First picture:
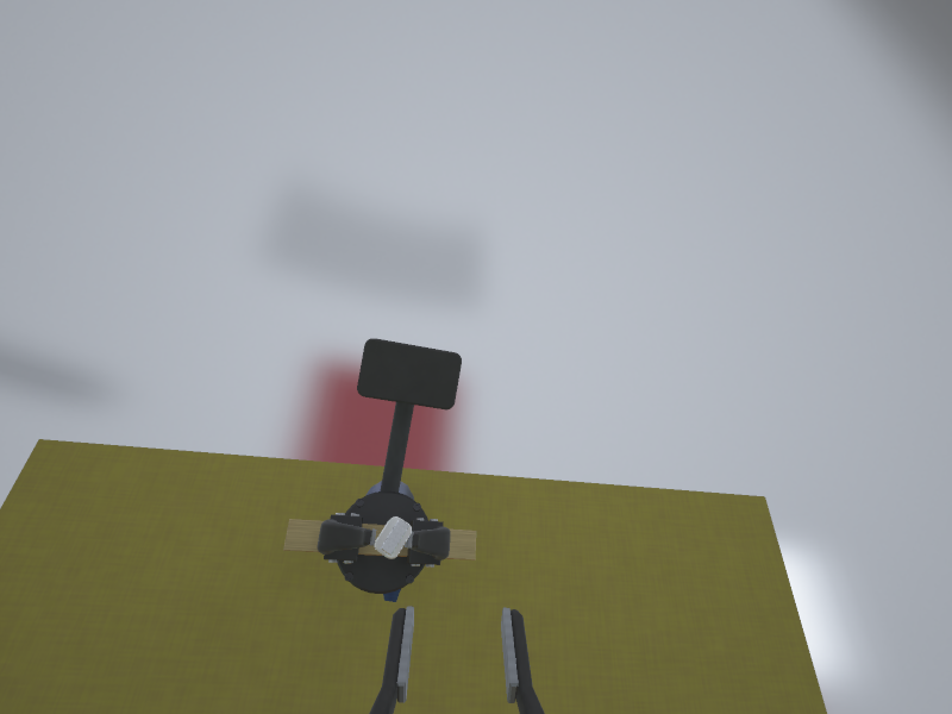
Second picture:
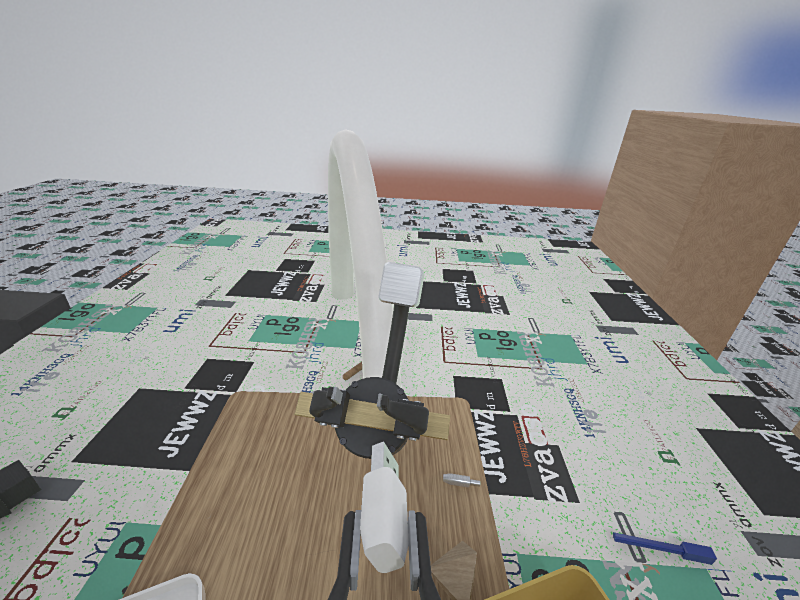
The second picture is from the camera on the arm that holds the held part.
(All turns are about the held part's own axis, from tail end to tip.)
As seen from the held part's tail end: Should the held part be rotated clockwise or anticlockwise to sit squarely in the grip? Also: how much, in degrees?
28° clockwise

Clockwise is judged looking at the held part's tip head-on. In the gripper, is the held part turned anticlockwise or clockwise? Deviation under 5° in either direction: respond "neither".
clockwise

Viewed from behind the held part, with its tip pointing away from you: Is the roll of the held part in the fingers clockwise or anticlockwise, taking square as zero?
anticlockwise

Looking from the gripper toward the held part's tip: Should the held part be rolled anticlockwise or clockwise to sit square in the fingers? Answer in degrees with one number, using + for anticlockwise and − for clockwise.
-28
